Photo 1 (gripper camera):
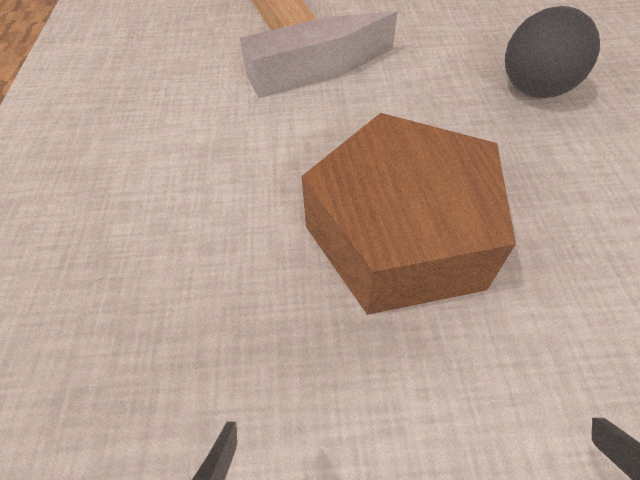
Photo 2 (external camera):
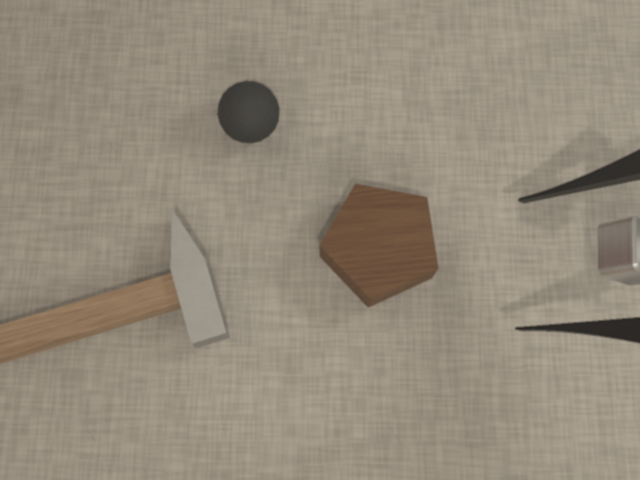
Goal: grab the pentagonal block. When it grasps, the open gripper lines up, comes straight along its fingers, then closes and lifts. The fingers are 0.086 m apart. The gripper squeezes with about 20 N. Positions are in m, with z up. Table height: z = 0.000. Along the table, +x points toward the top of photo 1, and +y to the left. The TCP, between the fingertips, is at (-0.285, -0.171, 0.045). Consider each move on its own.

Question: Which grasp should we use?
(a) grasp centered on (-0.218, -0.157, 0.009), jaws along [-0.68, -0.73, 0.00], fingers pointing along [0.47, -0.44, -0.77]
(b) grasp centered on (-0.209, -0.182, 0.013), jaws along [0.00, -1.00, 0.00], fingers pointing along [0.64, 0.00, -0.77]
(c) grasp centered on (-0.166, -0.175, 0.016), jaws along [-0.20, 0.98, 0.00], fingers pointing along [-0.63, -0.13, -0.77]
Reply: (b)
